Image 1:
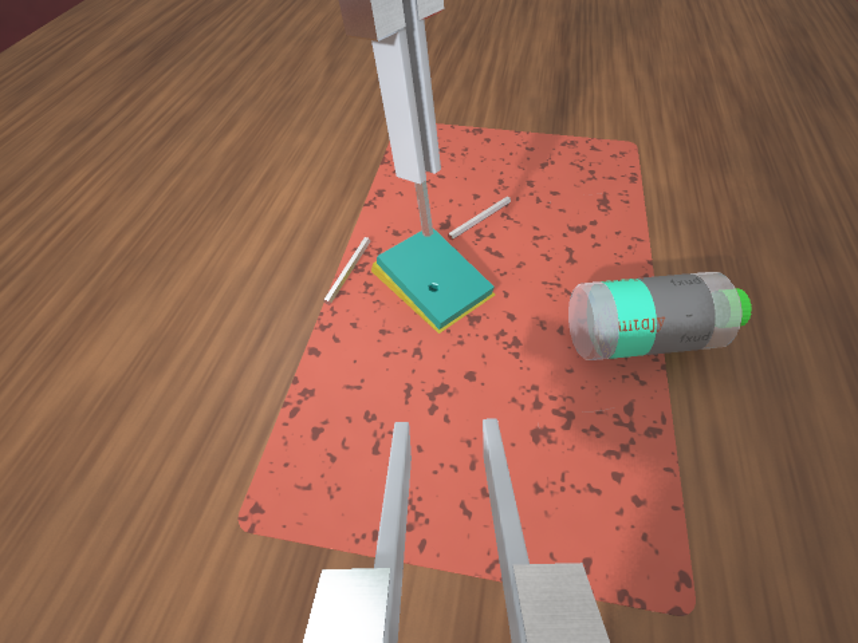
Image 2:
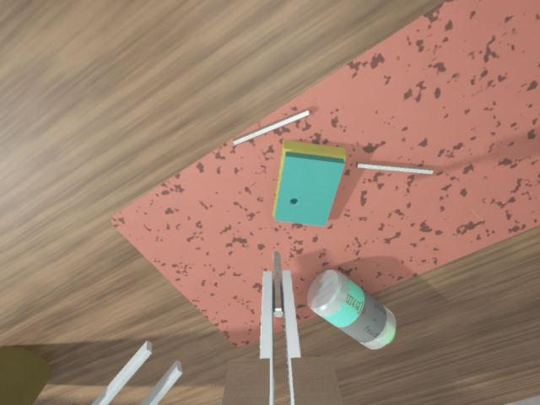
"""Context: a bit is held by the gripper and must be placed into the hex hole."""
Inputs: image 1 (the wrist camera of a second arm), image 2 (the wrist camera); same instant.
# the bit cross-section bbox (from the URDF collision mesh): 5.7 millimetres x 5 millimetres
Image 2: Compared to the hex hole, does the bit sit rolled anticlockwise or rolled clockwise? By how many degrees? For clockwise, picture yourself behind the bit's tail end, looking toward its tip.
Unclear from this view: somewhere between 10° clockwise and 26° anticlockwise. A closer look or another angle would help.
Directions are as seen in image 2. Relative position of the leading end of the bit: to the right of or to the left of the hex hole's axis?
left
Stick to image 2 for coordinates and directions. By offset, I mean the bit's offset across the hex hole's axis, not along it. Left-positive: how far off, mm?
13.9 mm
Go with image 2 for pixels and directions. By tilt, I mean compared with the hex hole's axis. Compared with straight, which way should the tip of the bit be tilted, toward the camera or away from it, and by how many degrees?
Toward the camera, 18°
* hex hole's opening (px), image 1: [433, 287]
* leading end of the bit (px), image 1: [428, 234]
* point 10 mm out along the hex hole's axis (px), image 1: [435, 277]
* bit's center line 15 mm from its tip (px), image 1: [424, 208]
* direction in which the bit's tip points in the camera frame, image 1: [0.12, 0.71, 0.70]
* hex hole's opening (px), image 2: [294, 201]
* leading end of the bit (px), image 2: [276, 254]
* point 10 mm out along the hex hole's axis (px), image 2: [294, 209]
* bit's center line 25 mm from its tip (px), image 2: [277, 274]
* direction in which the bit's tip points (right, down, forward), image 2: [0.01, -0.33, 0.94]
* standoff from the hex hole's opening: 60.6 mm
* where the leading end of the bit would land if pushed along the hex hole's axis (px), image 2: [277, 201]
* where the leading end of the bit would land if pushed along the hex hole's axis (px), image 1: [418, 300]
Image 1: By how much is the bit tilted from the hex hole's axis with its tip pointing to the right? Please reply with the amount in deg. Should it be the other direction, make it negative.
14
